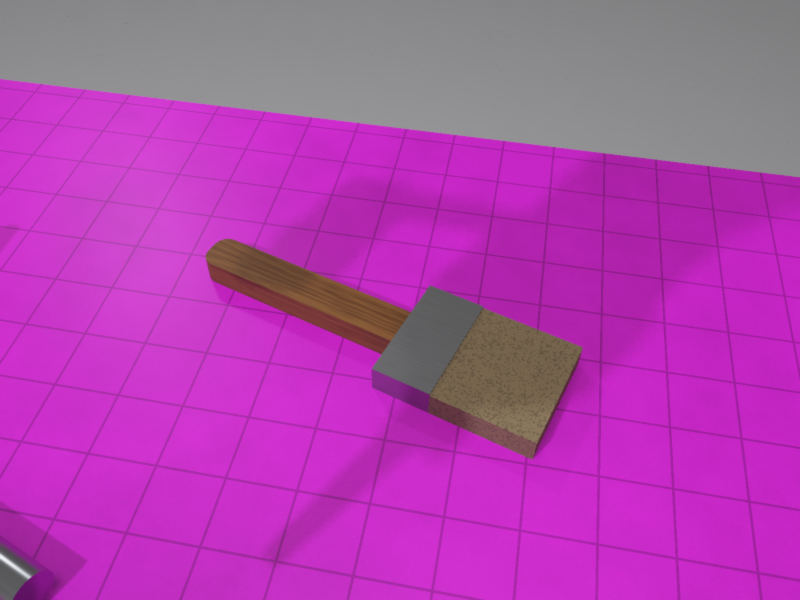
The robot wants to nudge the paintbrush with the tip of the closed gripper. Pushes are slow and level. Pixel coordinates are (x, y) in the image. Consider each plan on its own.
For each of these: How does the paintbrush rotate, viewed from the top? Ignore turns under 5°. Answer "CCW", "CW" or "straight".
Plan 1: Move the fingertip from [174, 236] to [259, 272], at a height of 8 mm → straight
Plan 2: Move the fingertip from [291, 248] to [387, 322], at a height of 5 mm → CCW
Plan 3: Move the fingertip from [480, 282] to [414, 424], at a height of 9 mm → CW
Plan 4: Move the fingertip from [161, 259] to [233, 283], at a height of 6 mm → straight
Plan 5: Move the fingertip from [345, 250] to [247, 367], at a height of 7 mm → CCW
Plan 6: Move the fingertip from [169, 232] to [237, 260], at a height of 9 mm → straight
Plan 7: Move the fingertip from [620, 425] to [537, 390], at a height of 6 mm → straight
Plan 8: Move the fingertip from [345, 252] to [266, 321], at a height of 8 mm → CCW
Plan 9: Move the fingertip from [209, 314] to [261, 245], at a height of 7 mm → CW
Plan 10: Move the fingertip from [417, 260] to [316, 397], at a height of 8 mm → CCW
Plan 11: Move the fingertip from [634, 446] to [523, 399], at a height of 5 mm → straight
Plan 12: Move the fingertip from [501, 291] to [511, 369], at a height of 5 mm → CW
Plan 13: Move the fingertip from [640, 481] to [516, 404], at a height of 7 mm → straight
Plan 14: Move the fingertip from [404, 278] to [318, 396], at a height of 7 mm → CCW
